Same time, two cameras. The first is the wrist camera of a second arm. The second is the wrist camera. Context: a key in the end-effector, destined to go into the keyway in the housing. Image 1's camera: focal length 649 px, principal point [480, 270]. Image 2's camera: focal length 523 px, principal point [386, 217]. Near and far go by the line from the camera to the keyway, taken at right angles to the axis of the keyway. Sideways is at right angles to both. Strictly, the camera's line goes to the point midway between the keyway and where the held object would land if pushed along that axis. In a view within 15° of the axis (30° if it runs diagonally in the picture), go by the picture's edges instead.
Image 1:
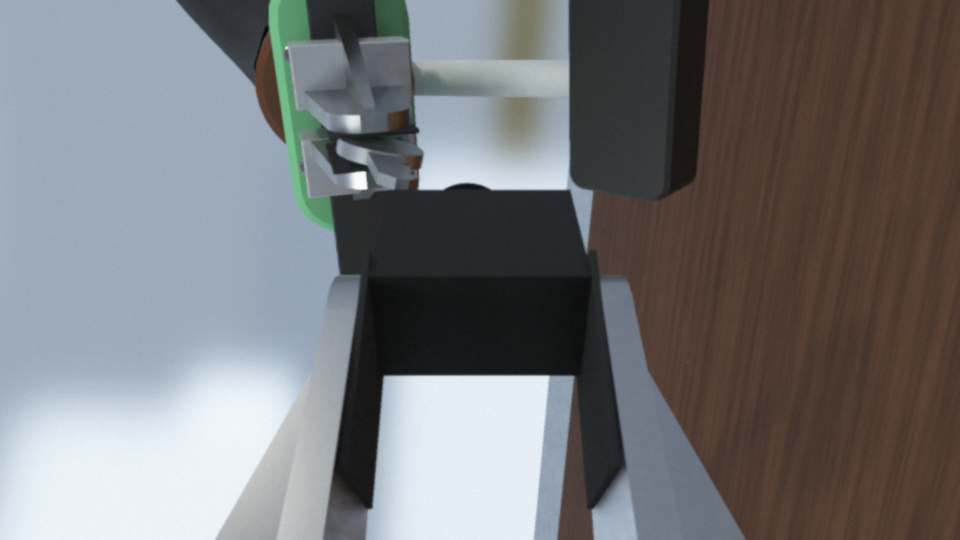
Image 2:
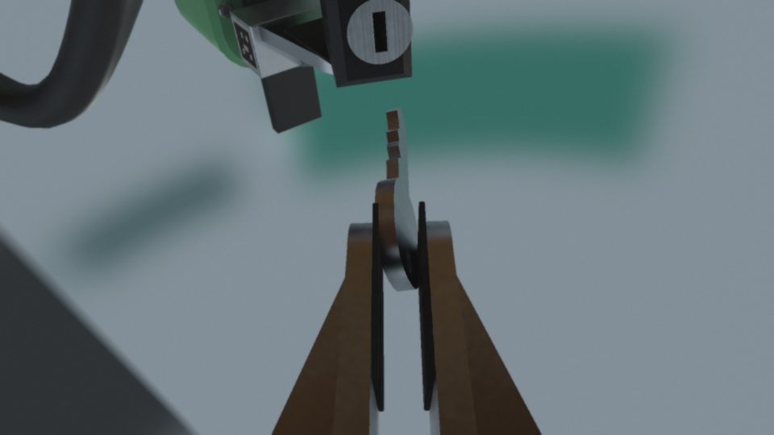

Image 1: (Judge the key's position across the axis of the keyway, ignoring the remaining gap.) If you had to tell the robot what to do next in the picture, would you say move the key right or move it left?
I'd say move it right.
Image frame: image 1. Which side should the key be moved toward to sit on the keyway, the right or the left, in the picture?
right
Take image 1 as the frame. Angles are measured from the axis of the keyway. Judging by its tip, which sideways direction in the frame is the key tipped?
Right
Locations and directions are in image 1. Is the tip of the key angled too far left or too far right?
Too far right
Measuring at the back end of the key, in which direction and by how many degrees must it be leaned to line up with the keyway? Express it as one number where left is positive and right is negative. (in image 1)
-14°
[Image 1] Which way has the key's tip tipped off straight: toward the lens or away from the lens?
Toward the lens, by 13°.
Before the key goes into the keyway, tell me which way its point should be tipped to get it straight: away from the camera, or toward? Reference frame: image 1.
Away
